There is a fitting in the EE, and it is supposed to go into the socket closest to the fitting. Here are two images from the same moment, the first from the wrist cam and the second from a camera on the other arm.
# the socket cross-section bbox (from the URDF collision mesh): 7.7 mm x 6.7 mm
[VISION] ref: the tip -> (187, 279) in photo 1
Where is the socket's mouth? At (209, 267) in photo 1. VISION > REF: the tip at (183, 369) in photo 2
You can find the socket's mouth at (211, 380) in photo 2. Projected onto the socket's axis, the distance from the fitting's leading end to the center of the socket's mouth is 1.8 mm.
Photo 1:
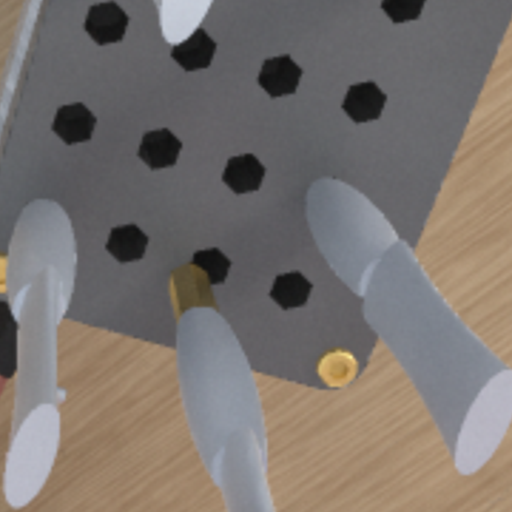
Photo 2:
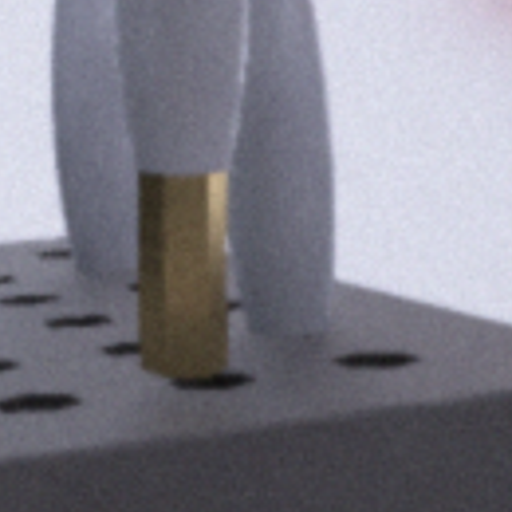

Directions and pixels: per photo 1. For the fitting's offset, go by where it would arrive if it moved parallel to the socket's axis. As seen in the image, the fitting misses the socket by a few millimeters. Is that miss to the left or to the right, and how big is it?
To the left, 4 mm
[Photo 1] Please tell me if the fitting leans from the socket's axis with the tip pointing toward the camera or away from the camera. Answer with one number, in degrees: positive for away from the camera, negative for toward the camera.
-4
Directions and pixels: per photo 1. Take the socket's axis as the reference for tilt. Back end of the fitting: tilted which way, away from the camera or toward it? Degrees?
Away from the camera, 4°
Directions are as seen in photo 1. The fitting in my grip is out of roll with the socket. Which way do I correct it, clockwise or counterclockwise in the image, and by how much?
Clockwise, by 15°.
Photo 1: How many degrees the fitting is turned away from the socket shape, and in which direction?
15° counterclockwise
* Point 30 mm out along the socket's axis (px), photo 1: (237, 348)
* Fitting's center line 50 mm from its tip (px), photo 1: (238, 465)
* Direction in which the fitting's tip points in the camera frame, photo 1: [-0.04, -0.33, 0.94]
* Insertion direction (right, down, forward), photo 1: [-0.02, -0.26, 0.97]
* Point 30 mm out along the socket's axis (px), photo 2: (185, 11)
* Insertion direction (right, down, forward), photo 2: [0.07, 1.00, -0.04]
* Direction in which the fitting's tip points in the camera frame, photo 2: [0.01, 1.00, 0.01]
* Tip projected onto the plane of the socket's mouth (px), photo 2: (185, 391)
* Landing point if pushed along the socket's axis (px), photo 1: (186, 275)
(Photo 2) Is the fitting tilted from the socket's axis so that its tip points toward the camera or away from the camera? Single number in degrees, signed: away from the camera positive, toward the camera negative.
2
